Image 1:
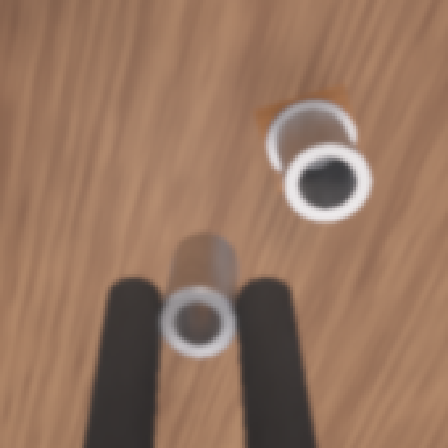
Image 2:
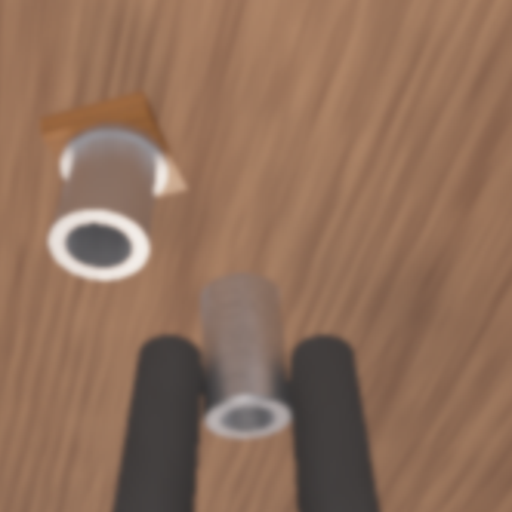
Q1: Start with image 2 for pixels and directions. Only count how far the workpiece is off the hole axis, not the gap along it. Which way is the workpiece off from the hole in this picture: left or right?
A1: right

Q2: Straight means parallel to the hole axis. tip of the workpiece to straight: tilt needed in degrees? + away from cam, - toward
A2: +6°

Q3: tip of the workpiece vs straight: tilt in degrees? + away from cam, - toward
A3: -6°

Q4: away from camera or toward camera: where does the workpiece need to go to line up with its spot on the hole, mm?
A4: away from camera, 12.4 mm

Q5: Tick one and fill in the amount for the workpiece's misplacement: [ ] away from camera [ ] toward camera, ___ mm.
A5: Toward camera, 12.4 mm

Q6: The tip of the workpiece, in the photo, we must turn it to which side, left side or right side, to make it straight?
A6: right

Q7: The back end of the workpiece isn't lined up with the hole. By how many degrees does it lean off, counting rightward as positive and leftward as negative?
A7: +4°

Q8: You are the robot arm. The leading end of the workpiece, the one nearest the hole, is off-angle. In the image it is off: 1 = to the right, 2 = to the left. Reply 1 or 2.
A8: 2
